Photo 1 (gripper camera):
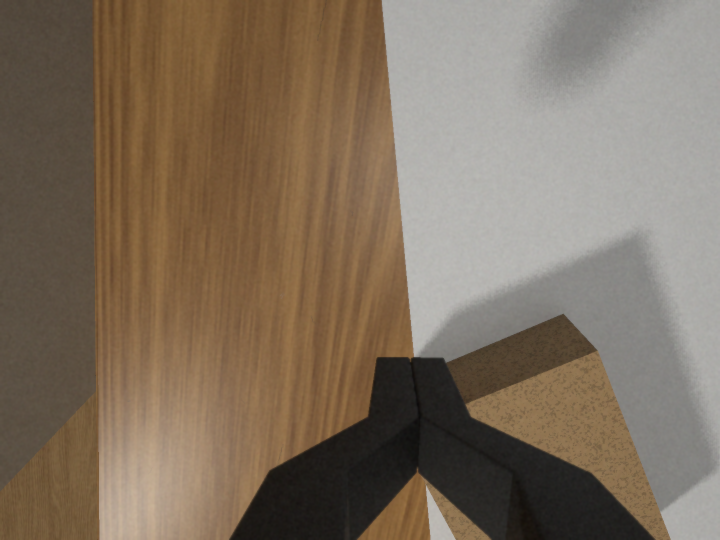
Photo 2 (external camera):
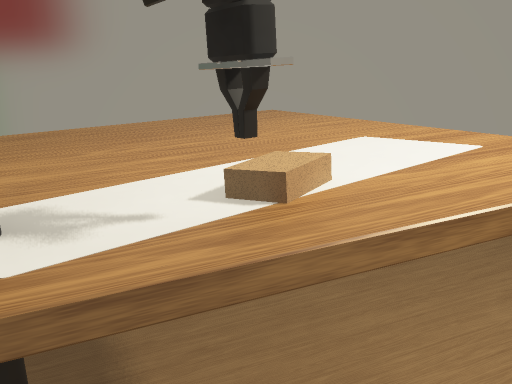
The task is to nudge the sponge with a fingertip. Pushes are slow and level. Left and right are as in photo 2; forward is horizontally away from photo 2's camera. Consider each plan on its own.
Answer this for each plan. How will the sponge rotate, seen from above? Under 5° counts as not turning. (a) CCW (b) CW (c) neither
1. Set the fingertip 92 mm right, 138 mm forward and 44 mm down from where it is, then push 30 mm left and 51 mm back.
b
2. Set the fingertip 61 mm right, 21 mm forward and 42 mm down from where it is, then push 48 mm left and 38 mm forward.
b
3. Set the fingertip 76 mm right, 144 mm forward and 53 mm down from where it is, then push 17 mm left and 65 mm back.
b
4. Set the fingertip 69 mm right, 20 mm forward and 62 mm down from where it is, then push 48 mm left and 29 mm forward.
b
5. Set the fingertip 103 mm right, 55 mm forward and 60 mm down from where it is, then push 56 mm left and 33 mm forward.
a
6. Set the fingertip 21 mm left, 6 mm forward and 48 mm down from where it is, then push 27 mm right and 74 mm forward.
b
